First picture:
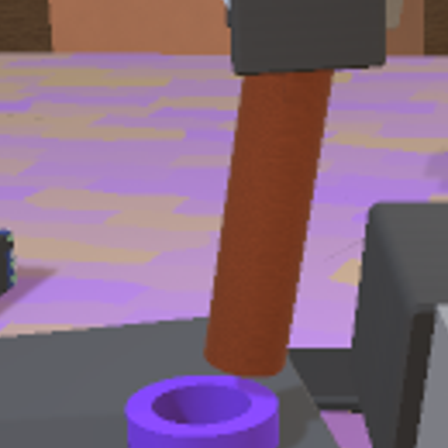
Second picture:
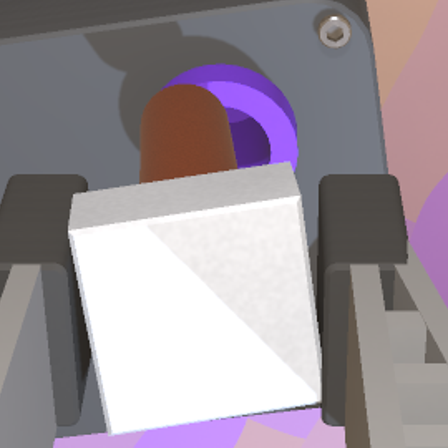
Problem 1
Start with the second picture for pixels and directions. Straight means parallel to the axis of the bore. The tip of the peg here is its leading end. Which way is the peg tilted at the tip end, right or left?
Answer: Left

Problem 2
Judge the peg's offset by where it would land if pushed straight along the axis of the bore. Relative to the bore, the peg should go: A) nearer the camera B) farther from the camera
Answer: B

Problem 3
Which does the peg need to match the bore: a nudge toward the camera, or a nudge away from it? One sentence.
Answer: It needs a nudge away from the camera.

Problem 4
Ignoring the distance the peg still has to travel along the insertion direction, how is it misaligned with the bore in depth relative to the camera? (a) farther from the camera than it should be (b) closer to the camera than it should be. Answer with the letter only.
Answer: b

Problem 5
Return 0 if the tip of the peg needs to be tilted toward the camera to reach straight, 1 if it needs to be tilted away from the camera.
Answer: 0

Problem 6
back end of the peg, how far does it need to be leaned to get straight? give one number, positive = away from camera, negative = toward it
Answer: +10°

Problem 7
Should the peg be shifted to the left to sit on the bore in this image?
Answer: No

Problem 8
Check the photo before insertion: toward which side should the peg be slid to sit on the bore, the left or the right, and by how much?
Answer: The right, 5.6 mm
